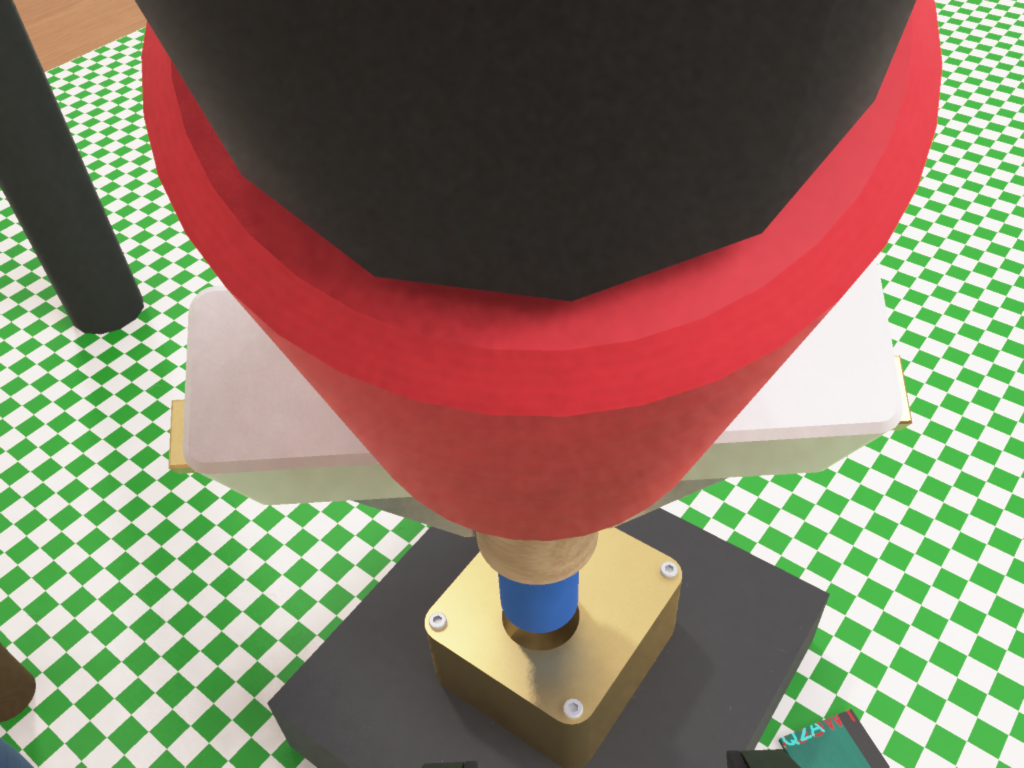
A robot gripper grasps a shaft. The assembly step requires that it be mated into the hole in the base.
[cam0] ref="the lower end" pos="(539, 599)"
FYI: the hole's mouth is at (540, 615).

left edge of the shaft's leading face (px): (504, 601)
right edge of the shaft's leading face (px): (574, 598)
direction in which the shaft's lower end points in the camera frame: [0.04, 0.70, 0.72]
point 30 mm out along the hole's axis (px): (537, 565)
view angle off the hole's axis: 30 deg
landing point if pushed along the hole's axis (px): (539, 610)
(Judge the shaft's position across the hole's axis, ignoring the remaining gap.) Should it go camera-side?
Yes.
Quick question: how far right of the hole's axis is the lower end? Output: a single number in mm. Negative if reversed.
-0.2
